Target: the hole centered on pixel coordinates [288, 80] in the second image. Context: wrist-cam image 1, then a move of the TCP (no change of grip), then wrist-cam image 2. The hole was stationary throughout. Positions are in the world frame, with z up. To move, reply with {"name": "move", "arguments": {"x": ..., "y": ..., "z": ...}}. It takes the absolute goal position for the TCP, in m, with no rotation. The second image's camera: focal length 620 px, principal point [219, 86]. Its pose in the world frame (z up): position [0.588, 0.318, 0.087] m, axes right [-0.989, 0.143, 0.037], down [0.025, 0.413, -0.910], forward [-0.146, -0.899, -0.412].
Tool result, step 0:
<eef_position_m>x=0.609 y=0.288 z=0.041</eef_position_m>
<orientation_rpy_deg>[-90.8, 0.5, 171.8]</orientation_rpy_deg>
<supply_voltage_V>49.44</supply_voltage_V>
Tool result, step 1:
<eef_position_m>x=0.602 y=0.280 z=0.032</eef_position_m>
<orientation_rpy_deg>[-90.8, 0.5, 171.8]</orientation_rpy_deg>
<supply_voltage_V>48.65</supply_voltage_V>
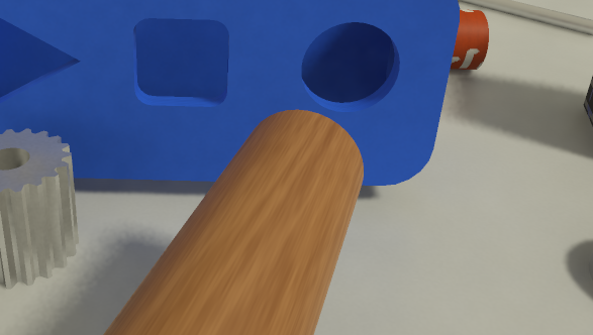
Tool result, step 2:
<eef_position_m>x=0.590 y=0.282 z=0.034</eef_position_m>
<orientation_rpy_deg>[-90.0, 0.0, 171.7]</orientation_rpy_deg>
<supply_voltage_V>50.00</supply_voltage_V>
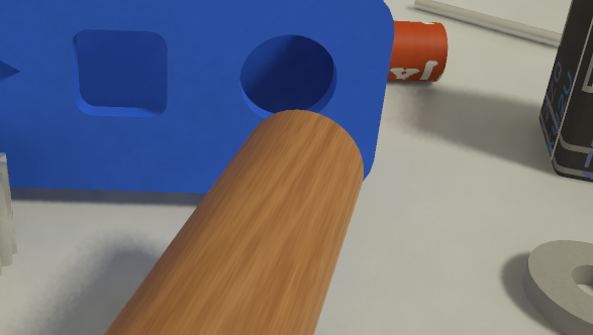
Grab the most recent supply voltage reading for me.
50.00 V
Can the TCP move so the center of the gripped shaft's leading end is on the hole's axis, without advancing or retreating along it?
{"name": "move", "arguments": {"x": 0.590, "y": 0.282, "z": 0.035}}
